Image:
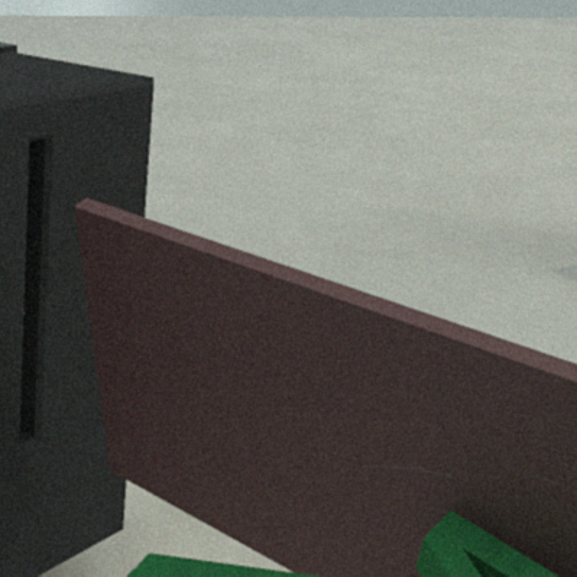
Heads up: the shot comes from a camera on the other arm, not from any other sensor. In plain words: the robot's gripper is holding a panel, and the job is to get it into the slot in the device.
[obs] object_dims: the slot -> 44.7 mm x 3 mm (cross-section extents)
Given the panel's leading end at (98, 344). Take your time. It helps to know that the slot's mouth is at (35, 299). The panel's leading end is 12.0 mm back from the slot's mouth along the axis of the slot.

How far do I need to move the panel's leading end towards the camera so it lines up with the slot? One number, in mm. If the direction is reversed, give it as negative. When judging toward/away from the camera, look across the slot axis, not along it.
1.3

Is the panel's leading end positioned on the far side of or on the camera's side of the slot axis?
Far side

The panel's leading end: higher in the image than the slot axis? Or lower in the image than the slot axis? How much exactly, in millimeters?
Lower, 2.3 mm

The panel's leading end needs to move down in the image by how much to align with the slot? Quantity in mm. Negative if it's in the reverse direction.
-2.3

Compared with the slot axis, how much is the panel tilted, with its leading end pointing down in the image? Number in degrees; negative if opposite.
-1.0

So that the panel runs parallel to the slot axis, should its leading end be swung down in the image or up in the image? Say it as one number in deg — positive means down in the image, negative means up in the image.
1.0

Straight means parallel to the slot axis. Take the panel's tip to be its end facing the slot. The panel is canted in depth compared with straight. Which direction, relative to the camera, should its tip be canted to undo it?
Away from the camera

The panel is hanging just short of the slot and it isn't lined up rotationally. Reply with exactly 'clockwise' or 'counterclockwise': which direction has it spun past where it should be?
counterclockwise

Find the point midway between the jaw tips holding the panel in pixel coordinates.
(454, 516)

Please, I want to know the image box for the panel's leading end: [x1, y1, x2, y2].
[72, 197, 119, 470]

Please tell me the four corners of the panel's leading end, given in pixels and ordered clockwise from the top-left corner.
(72, 206), (85, 197), (119, 461), (109, 470)

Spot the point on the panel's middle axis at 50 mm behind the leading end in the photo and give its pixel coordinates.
(485, 521)

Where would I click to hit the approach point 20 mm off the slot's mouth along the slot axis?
(147, 345)

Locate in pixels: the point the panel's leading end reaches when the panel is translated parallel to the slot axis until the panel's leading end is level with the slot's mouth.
(34, 317)
